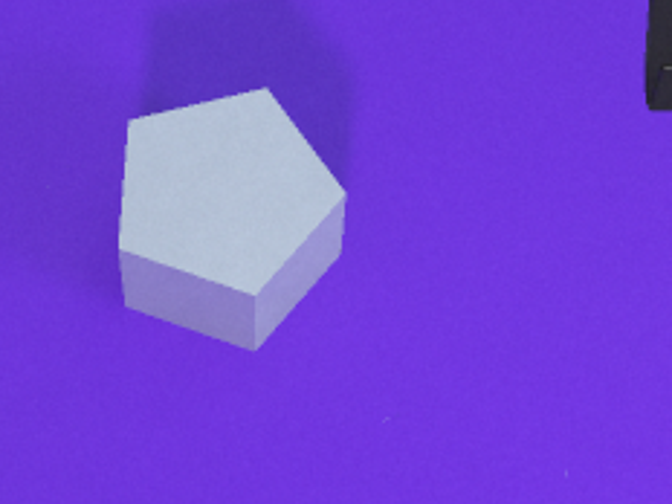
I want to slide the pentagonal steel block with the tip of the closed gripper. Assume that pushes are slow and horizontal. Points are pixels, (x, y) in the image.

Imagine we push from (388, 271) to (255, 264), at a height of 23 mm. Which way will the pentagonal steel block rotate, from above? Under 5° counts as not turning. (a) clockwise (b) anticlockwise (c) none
a
